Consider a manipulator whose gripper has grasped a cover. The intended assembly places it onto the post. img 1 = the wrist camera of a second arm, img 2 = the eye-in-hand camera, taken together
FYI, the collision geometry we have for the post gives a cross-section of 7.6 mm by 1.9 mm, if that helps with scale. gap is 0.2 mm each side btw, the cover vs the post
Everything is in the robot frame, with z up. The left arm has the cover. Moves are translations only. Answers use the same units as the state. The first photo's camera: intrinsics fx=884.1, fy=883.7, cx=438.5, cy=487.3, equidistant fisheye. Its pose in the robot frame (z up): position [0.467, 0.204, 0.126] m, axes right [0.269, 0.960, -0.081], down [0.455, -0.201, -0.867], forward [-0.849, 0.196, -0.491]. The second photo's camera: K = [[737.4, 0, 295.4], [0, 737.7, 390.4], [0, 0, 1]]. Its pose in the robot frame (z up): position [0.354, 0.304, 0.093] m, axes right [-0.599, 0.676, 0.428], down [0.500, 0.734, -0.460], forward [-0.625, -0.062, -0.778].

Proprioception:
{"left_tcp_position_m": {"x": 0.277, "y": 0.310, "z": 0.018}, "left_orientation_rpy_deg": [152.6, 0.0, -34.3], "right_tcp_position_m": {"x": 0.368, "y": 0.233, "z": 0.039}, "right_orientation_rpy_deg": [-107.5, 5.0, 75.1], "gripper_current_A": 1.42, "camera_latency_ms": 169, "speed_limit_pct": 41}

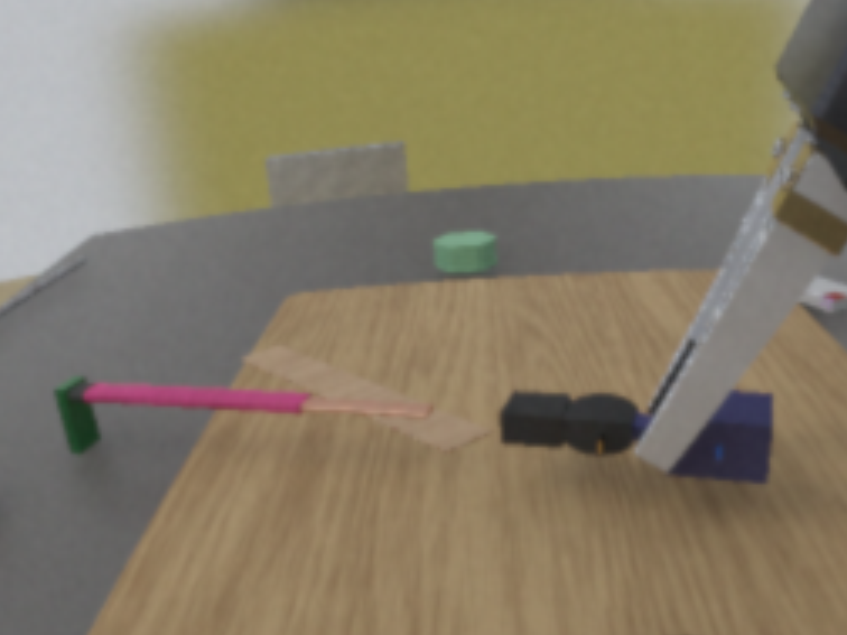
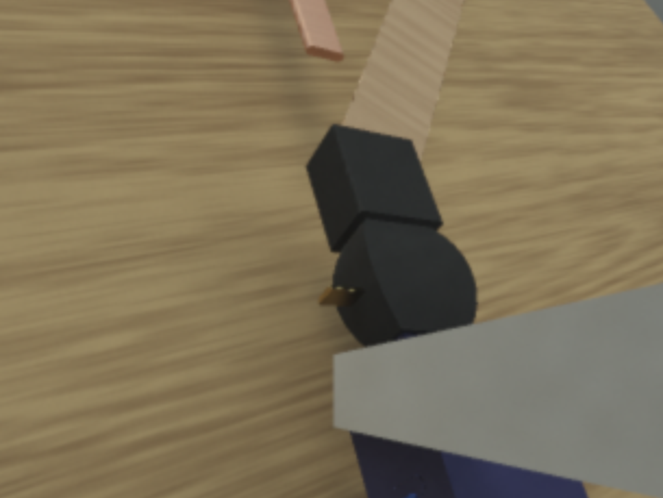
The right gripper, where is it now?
{"x": 0.368, "y": 0.233, "z": 0.039}
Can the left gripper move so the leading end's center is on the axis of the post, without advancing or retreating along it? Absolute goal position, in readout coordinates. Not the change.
{"x": 0.277, "y": 0.310, "z": 0.018}
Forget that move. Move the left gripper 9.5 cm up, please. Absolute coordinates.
{"x": 0.277, "y": 0.310, "z": 0.113}
